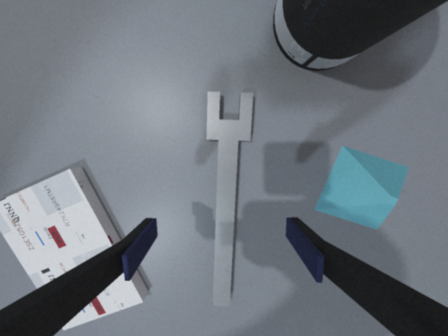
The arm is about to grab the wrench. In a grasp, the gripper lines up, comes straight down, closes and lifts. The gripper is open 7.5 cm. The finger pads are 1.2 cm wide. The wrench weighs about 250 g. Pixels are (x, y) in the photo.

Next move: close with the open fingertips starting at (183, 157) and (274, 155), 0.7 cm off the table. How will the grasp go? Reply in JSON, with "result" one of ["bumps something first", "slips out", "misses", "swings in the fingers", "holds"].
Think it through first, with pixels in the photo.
Way in: clear.
The fingers overlap it by 0.3 cm from their tips.
Width at the pads: 1.5 cm
Once gripped, the pads press on it head-on.
Weight: about 250 g
Center of mass: (225, 197), 3.7 cm horizontally from the middle of where it's gripped
The pads can hold that.
Answer: {"result": "holds"}
